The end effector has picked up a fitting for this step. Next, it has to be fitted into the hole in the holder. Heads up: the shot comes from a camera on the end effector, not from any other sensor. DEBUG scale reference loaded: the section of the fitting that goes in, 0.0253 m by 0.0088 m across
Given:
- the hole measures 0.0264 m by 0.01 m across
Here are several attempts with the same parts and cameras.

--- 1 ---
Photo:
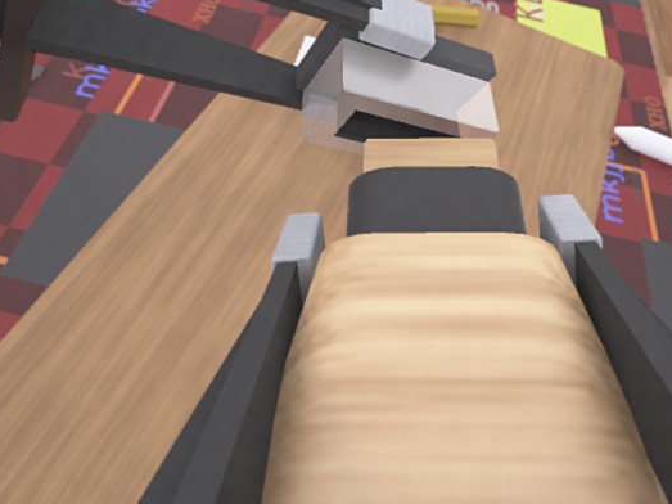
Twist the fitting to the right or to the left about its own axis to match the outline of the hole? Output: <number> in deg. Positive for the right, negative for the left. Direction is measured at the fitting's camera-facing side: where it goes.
29
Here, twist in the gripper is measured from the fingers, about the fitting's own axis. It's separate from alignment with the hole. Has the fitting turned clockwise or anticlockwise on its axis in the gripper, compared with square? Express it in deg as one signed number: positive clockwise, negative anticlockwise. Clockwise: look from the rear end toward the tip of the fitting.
4
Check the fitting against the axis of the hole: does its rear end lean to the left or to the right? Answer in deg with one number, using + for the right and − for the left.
-2
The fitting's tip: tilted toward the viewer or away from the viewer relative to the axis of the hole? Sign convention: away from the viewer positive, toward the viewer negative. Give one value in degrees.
4
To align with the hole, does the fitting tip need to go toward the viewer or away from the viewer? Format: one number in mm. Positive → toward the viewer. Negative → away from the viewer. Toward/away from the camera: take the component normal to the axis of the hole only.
-11.9

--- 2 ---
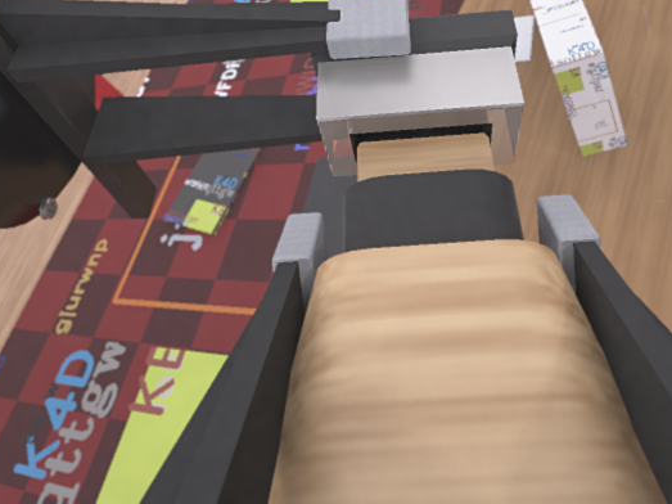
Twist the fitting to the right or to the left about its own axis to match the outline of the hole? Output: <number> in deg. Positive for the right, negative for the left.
0
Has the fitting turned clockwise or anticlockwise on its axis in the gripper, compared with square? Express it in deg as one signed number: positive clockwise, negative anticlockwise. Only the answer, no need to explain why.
0
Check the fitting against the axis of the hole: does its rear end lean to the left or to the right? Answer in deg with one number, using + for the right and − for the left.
0
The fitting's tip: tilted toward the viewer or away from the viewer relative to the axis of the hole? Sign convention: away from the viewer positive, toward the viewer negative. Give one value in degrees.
0
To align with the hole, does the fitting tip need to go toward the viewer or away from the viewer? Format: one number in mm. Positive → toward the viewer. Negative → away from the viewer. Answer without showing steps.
0.0

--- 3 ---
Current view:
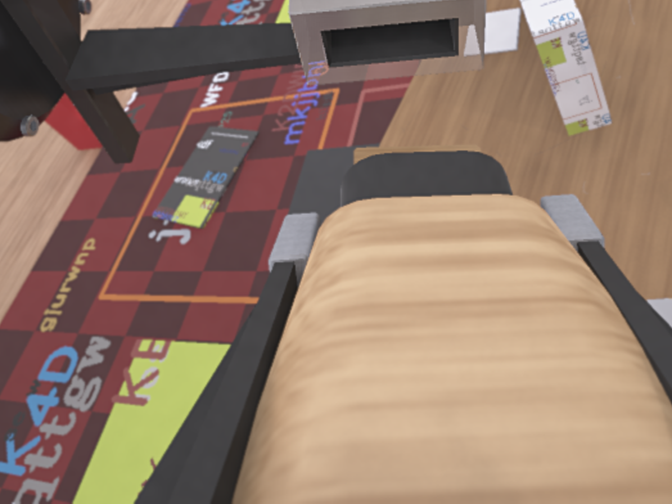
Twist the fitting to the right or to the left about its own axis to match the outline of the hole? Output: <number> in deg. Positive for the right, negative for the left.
-6
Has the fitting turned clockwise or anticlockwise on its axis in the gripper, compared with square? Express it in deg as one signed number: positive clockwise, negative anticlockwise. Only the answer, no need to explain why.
6
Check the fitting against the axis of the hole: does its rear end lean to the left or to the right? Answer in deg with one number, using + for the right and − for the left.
2
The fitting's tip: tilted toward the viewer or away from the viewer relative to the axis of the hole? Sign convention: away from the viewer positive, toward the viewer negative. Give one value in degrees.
14
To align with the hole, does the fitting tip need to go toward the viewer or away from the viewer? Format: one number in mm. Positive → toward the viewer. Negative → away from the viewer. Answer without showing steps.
16.4

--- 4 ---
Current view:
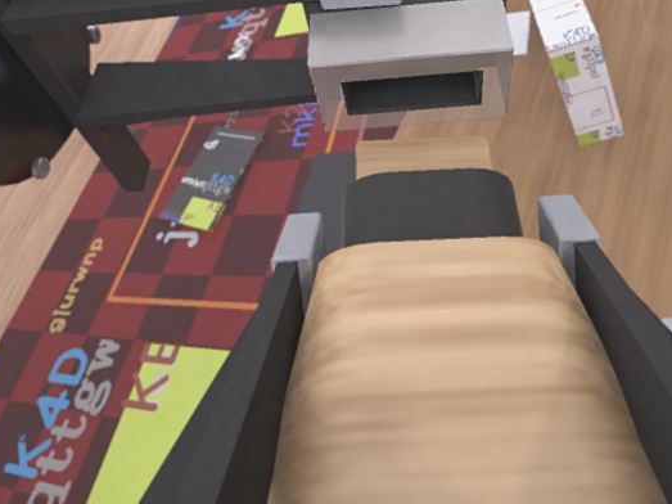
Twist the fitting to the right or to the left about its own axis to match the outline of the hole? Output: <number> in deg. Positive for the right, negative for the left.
-4
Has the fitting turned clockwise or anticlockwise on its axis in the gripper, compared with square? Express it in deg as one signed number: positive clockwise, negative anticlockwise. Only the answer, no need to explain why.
4
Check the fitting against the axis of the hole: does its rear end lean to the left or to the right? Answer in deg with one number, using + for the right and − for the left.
0
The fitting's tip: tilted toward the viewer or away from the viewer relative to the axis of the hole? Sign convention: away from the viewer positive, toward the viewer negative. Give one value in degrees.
0
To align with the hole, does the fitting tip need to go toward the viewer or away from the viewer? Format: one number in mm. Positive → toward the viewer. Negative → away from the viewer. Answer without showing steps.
7.0

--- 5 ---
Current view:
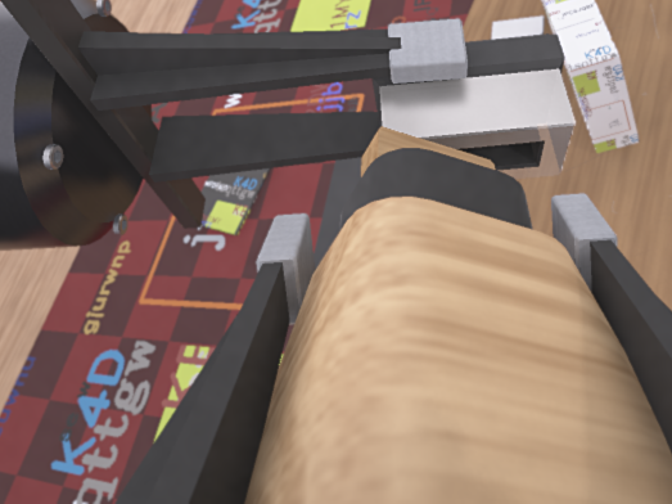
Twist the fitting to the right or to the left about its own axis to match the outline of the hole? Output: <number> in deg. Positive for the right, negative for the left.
-28
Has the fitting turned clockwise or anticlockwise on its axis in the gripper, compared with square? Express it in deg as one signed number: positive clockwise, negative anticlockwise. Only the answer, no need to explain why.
28
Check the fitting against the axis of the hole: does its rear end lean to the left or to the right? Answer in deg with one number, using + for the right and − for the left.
-2
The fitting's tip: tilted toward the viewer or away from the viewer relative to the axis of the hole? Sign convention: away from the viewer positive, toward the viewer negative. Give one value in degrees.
14
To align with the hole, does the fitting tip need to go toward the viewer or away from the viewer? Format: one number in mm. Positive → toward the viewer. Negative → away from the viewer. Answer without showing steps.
-9.6

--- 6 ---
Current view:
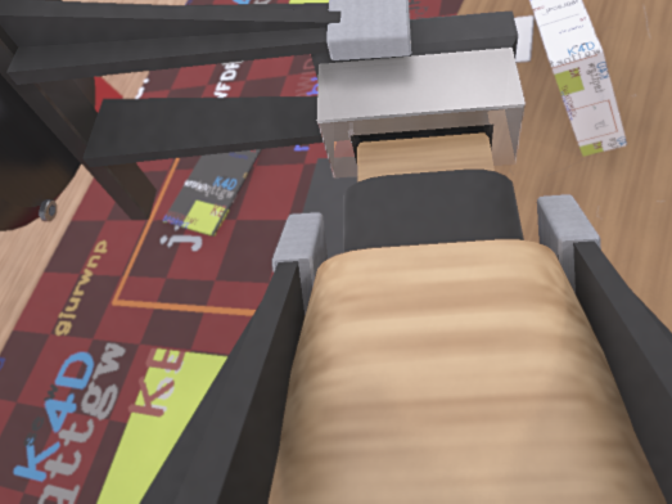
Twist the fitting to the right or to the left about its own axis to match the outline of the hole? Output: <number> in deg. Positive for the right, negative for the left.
0
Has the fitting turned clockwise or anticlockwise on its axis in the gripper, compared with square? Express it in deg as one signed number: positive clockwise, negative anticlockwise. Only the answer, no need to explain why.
0
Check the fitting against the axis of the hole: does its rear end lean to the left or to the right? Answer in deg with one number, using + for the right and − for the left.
0
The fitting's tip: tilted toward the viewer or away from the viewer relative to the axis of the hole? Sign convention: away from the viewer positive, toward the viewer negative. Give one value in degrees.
0
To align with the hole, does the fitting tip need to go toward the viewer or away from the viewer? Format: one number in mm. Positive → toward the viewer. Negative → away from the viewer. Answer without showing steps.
0.0

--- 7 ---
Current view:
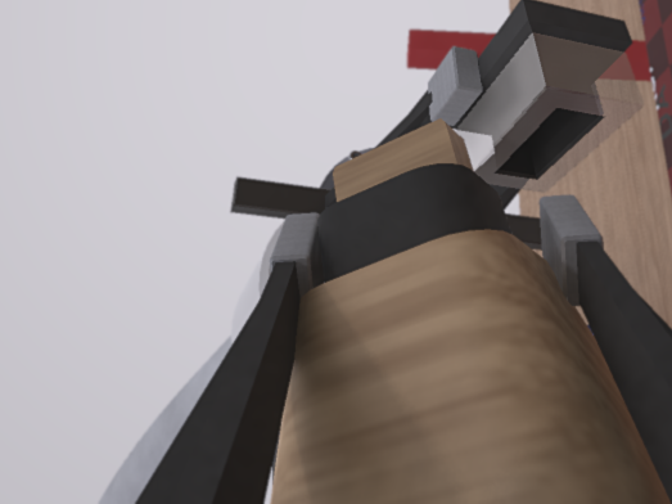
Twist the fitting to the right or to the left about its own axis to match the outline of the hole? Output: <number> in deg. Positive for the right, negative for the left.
-41
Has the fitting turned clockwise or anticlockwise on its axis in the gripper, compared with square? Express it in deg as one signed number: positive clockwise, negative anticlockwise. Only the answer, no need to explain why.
-25
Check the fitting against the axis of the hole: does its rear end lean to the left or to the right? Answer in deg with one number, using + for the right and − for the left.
9
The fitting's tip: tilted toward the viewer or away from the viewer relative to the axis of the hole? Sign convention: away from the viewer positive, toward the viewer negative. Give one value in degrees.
-3
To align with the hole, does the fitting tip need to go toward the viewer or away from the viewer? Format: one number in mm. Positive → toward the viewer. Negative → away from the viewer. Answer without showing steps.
-16.3

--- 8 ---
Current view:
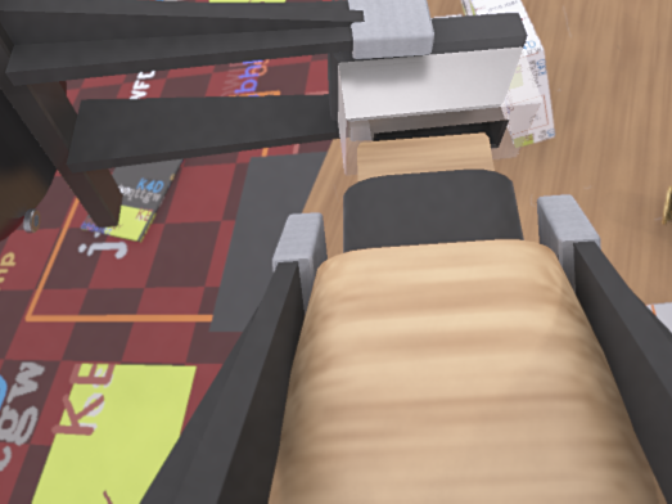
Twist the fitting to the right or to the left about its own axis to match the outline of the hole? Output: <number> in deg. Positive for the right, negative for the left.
8
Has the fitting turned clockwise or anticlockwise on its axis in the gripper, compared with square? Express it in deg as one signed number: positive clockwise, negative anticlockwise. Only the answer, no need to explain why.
0
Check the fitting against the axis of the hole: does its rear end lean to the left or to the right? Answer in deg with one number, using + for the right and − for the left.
-6
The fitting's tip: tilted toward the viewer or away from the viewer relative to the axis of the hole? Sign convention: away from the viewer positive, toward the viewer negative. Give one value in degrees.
2
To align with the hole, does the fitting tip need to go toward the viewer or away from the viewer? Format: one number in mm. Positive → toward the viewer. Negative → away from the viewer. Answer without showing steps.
-4.1
